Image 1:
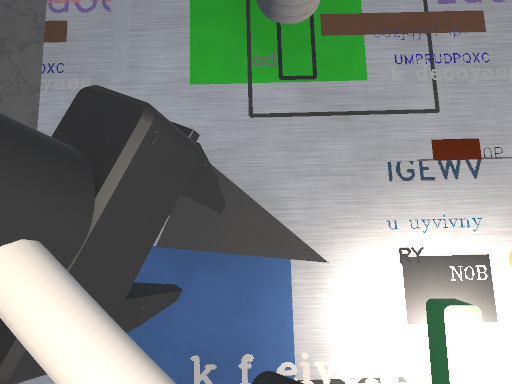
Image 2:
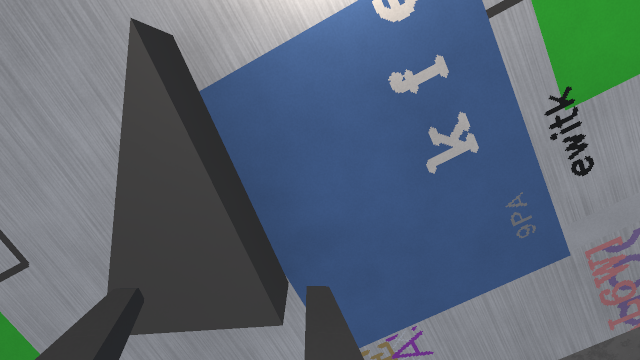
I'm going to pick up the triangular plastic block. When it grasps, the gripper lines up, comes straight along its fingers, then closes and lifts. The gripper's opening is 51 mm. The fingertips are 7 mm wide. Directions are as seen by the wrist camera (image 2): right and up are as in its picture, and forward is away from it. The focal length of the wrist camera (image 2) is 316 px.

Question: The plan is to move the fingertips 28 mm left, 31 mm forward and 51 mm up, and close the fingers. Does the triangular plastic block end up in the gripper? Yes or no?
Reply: Yes
